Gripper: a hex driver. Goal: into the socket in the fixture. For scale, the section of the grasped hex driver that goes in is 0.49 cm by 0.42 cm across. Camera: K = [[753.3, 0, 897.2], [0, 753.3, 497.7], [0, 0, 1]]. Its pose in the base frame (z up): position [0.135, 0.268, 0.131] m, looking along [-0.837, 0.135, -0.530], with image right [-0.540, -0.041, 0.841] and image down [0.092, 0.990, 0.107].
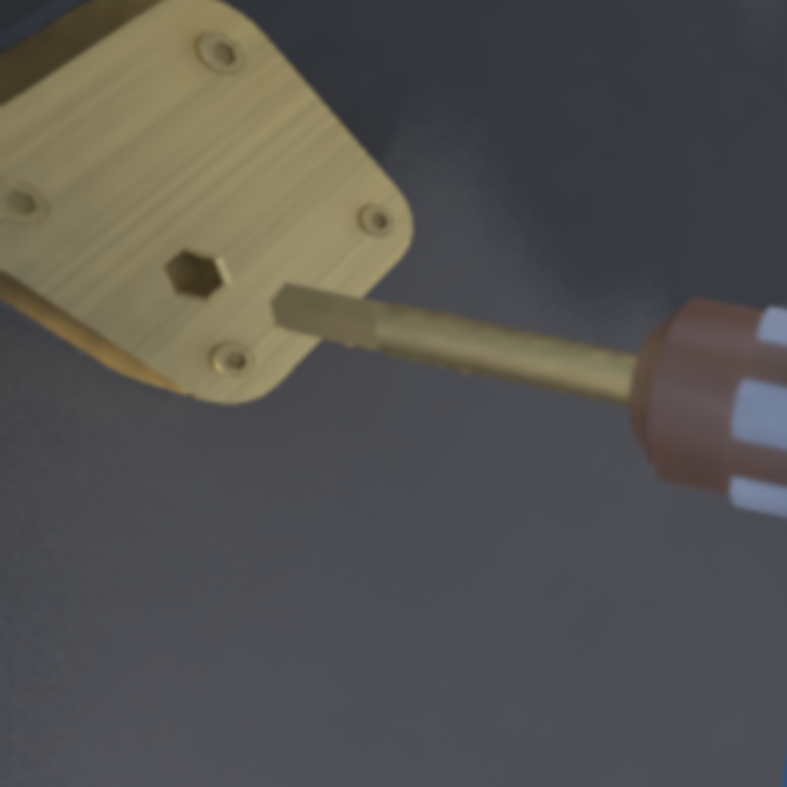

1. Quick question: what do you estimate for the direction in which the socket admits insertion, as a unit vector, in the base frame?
[0.16, -0.13, -0.98]
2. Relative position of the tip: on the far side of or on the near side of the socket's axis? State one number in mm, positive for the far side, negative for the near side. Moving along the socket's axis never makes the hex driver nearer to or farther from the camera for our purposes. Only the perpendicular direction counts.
-5.3
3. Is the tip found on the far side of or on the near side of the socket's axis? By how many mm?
Near side, 5.3 mm
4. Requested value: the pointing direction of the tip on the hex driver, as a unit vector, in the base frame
[0.50, -0.16, -0.85]
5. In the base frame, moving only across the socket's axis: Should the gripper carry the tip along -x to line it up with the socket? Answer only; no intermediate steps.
Yes
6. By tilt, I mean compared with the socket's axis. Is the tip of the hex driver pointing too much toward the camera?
Yes
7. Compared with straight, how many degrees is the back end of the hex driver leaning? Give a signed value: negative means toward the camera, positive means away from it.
+21.0°
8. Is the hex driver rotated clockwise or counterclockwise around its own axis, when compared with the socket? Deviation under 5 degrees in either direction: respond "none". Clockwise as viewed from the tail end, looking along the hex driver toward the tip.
none
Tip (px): (288, 307)
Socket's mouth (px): (199, 275)
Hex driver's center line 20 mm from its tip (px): (500, 352)
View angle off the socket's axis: 24.2 degrees
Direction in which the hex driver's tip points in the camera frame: [-0.98, -0.21, 0.02]
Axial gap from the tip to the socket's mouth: 26.6 mm
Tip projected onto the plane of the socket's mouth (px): (136, 275)
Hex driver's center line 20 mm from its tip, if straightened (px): (435, 338)
